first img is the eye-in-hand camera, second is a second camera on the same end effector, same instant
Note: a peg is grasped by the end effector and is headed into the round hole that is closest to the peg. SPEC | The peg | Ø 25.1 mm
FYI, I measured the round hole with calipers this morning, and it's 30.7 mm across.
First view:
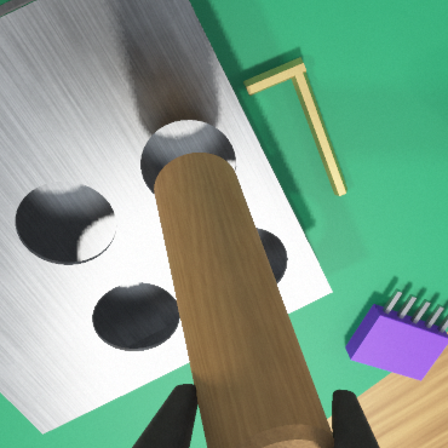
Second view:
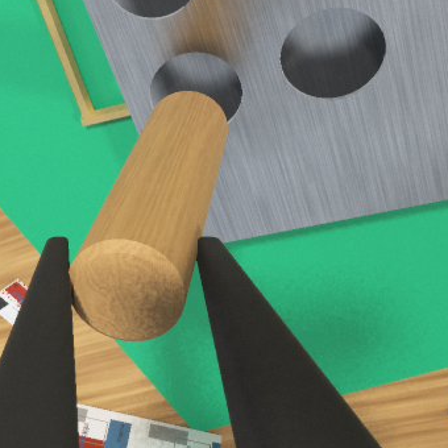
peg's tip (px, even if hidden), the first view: (195, 184)
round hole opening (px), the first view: (189, 165)
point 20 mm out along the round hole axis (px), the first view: (195, 191)
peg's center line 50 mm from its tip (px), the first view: (228, 295)
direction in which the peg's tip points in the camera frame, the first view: [-0.31, -0.64, 0.70]
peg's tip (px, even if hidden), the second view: (188, 127)
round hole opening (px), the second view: (195, 95)
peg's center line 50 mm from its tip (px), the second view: (163, 192)
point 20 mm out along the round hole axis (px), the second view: (189, 124)
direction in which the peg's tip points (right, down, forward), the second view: [0.30, -0.48, 0.83]
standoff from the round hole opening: 19 mm
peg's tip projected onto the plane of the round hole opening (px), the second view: (193, 99)
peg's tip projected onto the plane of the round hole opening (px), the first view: (189, 160)
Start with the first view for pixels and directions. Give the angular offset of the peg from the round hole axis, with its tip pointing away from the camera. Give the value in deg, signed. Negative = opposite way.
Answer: -9
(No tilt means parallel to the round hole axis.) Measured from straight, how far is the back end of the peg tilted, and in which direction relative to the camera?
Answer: 9°, away from the camera
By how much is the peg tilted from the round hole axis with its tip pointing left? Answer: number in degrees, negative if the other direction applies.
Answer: 1
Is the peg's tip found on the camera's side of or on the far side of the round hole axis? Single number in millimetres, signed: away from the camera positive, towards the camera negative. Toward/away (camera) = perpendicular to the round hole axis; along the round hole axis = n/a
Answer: -2
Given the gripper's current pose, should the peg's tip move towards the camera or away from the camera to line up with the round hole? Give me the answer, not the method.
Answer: away
